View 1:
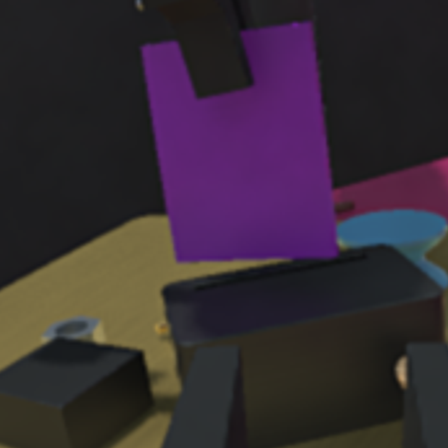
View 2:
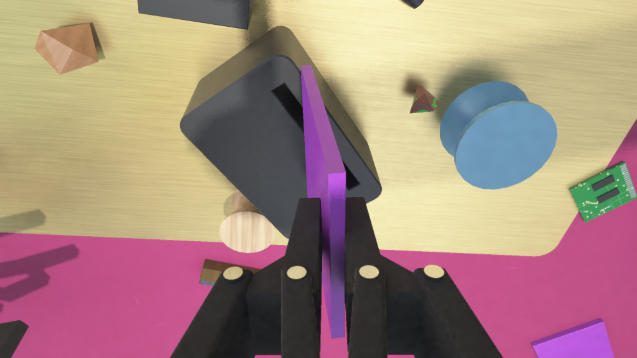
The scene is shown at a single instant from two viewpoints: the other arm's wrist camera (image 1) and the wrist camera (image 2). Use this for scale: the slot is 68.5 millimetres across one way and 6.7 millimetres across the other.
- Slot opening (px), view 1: (281, 271)
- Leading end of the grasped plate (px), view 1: (255, 258)
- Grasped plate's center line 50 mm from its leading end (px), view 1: (236, 129)
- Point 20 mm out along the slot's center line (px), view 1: (275, 222)
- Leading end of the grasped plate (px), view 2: (309, 135)
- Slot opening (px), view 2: (319, 141)
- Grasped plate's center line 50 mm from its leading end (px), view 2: (322, 197)
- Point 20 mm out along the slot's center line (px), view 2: (322, 163)
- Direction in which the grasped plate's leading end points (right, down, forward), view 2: [-0.12, -0.54, 0.83]
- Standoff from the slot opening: 7.2 mm
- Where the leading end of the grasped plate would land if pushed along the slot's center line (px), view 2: (308, 127)
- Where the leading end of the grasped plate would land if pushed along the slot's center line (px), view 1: (257, 275)
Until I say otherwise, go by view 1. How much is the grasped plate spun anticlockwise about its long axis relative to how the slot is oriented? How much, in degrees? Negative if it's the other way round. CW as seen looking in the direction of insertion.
-31
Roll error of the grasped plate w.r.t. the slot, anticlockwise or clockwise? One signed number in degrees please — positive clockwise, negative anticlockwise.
31
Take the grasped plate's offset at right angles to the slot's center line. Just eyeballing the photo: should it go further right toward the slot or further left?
It should go further right.
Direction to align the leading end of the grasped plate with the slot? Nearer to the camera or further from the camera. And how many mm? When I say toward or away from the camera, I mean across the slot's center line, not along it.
Further, 1.8 mm
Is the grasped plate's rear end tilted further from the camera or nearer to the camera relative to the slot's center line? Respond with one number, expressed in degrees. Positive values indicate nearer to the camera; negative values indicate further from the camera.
-4
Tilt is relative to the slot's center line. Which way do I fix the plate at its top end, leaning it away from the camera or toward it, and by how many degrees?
Toward the camera, 4°
